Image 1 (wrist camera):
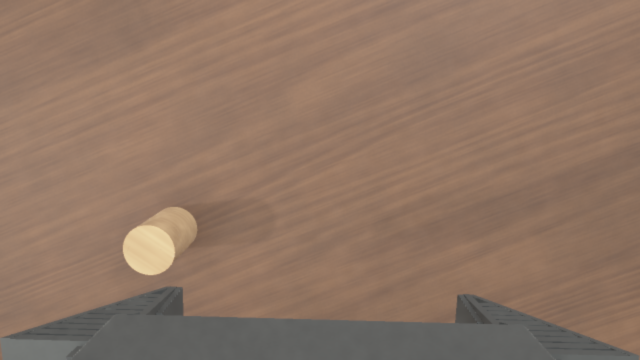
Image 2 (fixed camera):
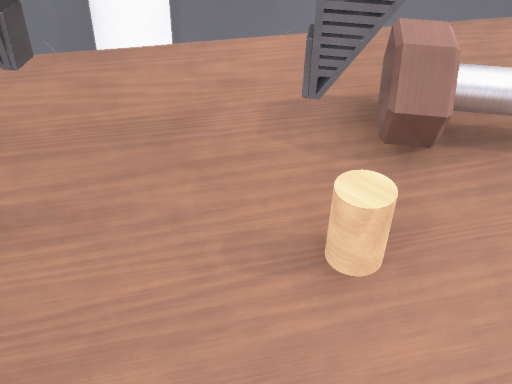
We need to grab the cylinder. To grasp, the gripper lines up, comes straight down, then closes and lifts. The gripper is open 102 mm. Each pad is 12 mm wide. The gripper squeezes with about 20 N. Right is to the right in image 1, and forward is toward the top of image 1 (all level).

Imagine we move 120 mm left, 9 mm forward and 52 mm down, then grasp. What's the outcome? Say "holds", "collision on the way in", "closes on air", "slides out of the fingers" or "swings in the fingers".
collision on the way in

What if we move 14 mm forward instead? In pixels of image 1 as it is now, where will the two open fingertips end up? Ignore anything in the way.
(181, 265) and (457, 272)

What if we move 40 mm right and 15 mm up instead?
(285, 322) and (586, 330)

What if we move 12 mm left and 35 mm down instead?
(181, 266) and (405, 272)

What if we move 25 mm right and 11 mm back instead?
(250, 330) and (520, 337)

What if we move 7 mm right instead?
(201, 301) and (473, 309)

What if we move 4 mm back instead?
(184, 312) and (455, 319)

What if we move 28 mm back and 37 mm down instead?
(211, 322) and (428, 327)
